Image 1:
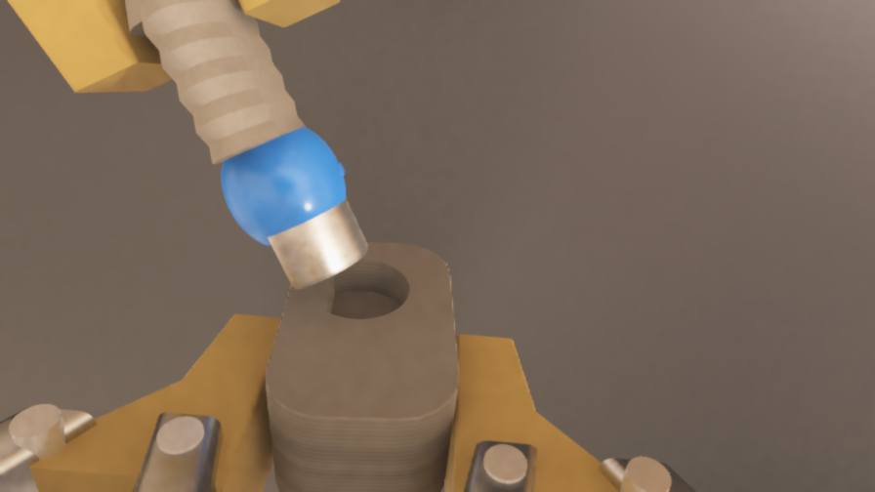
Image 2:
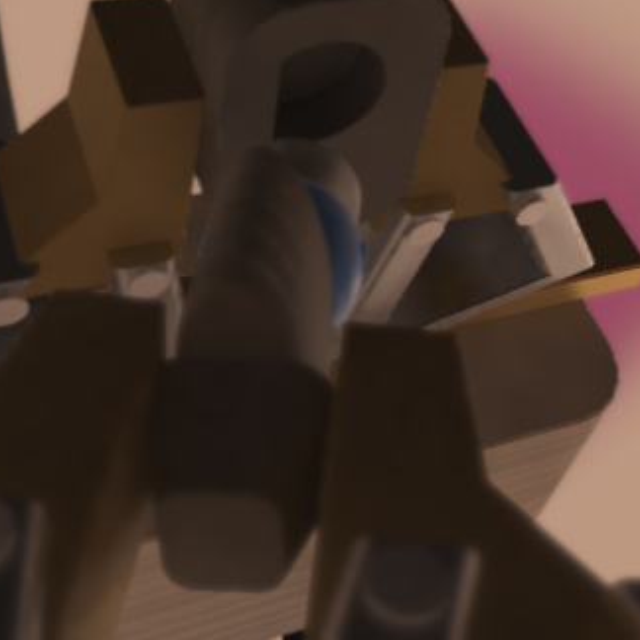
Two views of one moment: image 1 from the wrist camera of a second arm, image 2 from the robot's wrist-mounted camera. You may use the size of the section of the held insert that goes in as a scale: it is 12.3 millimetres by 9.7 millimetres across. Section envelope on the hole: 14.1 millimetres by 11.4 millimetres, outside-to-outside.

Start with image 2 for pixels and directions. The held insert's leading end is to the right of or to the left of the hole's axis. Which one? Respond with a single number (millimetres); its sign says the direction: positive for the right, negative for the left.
-5.8

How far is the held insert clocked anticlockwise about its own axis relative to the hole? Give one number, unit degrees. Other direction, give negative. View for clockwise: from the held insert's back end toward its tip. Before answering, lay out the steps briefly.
Across its tip, its midline runs from (249, 190) to (344, 191)
Matched to the hole, that would run from (249, 185) to (344, 196)
So it's rolled about 6° anticlockwise
Answer: 6

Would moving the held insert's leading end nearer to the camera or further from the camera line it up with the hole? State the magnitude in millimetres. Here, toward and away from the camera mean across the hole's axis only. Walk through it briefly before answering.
Image 2: tip at (296, 190), hole at (319, 94)
Image 1: tip at (325, 268), hole at (360, 287)
Let g be the gap along the axis, d the offset away from image 2's camera, and s the offset to the right in image 2
s ≈ -5.8 mm
In image 2 it looks 7.4 mm out along the axis: 0.78 g + 0.63 d + 0.02 s = 7.4
In image 1 it looks 2.4 mm out along the axis: 0.8 g - 0.57 d + 0.18 s = 2.4
Solving: g = 6.8 mm, d = 3.5 mm
Answer: nearer, 3.5 mm

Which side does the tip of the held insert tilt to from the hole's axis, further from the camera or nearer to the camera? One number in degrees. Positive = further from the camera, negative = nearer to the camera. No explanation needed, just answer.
27
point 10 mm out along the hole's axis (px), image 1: (361, 227)
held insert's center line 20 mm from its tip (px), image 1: (253, 121)
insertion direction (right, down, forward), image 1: [-0.08, 0.84, 0.54]
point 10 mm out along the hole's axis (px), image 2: (355, 171)
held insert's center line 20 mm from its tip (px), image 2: (268, 324)
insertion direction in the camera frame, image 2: [-0.37, -0.73, 0.58]
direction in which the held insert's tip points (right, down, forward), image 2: [0.05, -0.51, 0.86]
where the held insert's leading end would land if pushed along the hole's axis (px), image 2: (274, 139)
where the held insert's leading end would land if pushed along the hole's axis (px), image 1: (326, 309)
